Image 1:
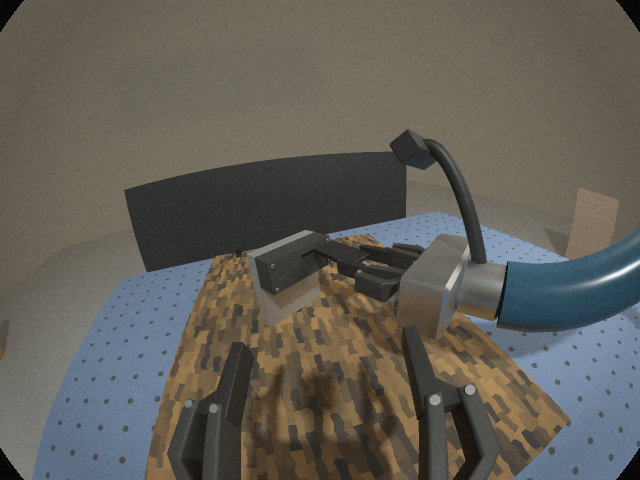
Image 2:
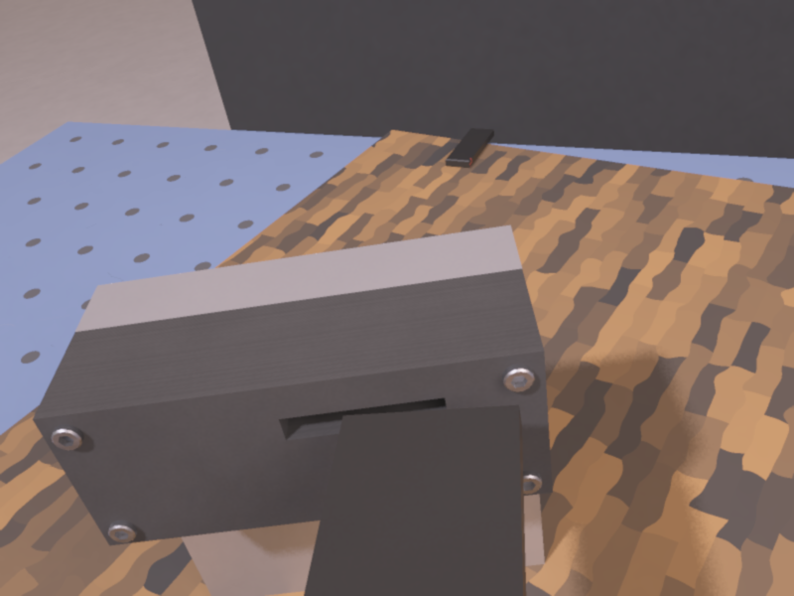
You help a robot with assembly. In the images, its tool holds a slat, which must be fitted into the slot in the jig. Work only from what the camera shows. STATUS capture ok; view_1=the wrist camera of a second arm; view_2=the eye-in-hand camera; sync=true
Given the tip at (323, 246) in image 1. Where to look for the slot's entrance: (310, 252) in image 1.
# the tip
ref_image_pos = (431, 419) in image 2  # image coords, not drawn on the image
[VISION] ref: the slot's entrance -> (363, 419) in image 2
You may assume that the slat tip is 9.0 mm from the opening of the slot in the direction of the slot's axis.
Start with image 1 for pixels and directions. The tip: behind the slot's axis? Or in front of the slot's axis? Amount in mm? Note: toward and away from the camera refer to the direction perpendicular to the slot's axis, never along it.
Behind, 9 mm
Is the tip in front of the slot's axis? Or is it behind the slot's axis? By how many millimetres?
Behind, 9 mm
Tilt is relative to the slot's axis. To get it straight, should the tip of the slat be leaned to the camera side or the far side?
Lean it 6° to the camera side.
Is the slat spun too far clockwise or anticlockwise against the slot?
anticlockwise
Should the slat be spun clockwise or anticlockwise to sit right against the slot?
clockwise
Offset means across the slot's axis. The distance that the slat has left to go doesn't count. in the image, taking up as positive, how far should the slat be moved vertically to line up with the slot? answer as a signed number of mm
-13 mm
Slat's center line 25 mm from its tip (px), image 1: (336, 251)
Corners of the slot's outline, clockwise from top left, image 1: (300, 255), (319, 246), (320, 250), (301, 260)
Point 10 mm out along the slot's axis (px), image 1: (316, 254)
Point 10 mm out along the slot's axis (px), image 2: (363, 456)
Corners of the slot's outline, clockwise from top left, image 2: (278, 419), (444, 397), (448, 419), (285, 440)
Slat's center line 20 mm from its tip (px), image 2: (423, 505)
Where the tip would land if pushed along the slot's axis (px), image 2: (428, 387)
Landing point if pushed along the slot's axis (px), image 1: (318, 244)
